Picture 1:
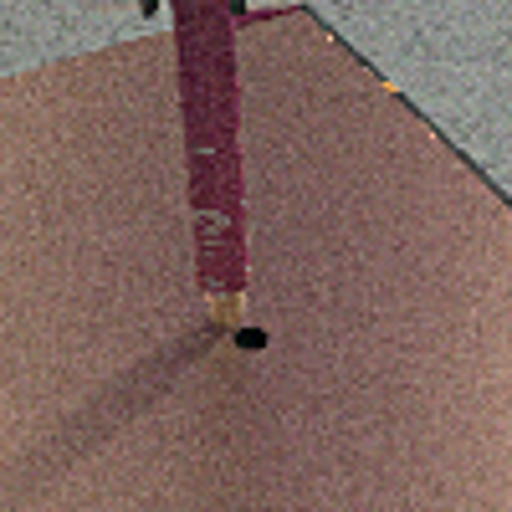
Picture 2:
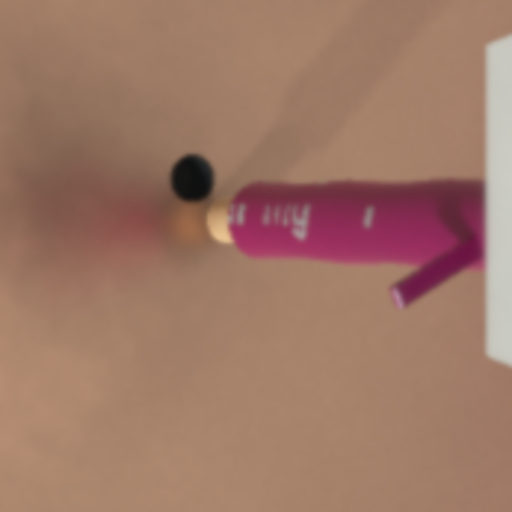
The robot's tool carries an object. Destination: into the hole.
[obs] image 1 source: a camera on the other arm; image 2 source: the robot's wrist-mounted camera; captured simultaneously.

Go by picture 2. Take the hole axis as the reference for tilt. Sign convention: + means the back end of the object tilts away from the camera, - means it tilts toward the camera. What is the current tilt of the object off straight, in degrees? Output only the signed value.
+2
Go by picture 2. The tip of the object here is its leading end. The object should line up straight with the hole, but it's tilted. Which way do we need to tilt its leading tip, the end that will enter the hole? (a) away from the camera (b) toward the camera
a
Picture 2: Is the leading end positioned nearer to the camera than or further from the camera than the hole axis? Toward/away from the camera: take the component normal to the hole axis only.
Further
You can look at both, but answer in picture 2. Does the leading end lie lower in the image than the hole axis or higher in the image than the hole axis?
Lower
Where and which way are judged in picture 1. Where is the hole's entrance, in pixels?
(251, 339)
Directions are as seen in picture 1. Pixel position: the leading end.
(226, 314)
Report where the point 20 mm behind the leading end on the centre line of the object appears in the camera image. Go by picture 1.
(215, 170)
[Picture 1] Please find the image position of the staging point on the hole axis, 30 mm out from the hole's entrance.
(250, 113)
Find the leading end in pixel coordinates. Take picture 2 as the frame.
(226, 219)
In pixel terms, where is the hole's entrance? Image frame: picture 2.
(192, 178)
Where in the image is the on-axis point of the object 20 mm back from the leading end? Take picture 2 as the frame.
(364, 222)
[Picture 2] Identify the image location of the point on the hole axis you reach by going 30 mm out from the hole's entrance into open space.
(394, 173)
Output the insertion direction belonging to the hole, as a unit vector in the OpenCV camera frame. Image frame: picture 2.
[-0.54, 0.00, 0.84]
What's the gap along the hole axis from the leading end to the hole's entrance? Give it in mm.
0.7 mm
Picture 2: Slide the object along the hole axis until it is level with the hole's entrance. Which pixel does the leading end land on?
(222, 219)
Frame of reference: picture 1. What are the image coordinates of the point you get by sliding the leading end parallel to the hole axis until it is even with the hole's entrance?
(226, 318)
